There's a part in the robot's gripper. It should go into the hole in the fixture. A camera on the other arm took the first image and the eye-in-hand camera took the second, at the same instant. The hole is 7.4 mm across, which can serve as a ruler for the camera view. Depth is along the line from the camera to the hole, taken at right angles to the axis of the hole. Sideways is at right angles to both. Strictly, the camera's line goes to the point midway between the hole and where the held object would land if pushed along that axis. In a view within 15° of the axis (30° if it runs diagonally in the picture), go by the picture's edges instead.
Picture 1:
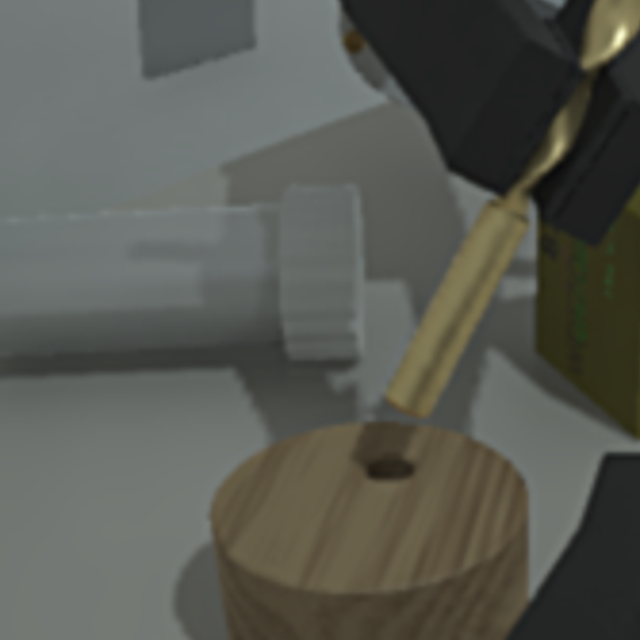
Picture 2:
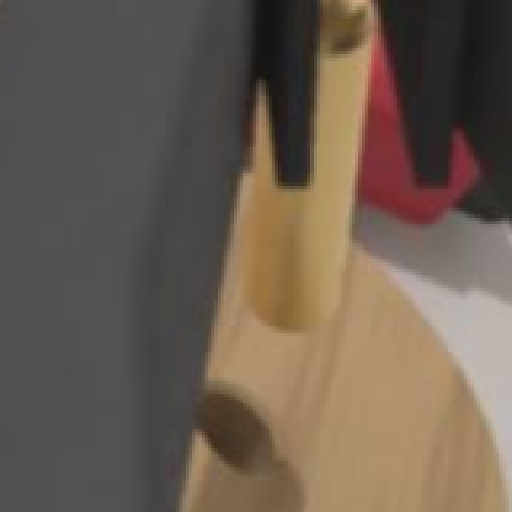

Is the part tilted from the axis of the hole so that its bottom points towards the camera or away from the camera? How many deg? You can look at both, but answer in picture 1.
Towards, 15°
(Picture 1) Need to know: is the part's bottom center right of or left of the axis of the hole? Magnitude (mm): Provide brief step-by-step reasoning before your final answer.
Bottom at x=404, y=408, hole at x=389, y=466
Gap along the axis ≈ 10.8 mm
Pushed straight in, it lands at x=407, y=474
Its miss has a component of 17.3 px right
Scale that way ≈ 6.86 px/mm
Offset = 17.3 / 6.86 = 2.5 mm
Answer: Right, 2.5 mm
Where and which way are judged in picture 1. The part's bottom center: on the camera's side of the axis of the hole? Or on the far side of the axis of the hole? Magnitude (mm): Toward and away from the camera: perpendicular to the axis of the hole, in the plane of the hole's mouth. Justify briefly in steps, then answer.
Picture 1: bottom at x=404, y=408, hole at x=389, y=466
Picture 2: bottom at x=291, y=297, hole at x=239, y=427
Let g be the gap along the axis, d the offset away from picture 1's camera, and s the offset to the right in picture 1
s ≈ 2.5 mm
In picture 1 it looks 8.0 mm out along the axis: 0.87 g + 0.5 d = 8.0
In picture 2 it looks 9.3 mm out along the axis: 0.81 g - 0.52 d - 0.28 s = 9.3
Solving: g = 10.7 mm, d = -2.6 mm
Answer: Camera's side, 2.6 mm
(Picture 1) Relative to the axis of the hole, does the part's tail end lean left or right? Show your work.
Bottom at x=404, y=408
50 mm back along its center line: x=574, y=91
If it were straight, that would be at x=393, y=56
The difference has a component of 187.6 px right
At about 7.59 px/mm, that's 187.6 / 7.59 = 24.7 mm
Its tail end leans asin(24.7 / 50) = 30° that way, so its bottom points left
Answer: Right
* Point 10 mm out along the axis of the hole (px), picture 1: x=386, y=405
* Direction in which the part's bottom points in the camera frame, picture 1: [-0.48, 0.87, 0.13]
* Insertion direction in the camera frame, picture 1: [-0.04, 0.87, 0.49]
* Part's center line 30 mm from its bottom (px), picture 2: x=320, y=23
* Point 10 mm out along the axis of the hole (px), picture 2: x=315, y=343
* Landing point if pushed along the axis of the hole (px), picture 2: x=211, y=387
